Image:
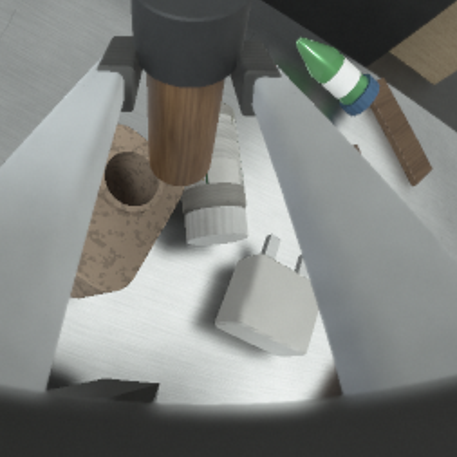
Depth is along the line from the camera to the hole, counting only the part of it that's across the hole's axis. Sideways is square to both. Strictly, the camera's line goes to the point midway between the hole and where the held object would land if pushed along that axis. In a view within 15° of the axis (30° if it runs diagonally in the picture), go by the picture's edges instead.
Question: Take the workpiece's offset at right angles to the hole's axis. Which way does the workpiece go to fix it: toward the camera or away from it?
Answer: Toward the camera, 6 mm.
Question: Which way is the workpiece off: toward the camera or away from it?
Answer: Away from the camera, 6 mm.
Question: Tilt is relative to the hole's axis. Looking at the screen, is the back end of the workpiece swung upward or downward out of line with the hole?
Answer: upward
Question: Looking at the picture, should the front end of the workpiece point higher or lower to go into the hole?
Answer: higher
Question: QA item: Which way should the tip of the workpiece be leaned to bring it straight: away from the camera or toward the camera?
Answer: The tip should be leaned 14° toward the camera.
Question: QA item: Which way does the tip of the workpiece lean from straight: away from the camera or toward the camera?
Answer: The tip leans 14° away from the camera.
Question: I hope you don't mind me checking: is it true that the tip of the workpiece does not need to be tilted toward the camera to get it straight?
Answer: No
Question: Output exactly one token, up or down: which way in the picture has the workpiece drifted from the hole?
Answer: down
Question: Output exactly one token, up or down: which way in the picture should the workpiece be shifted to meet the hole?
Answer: up
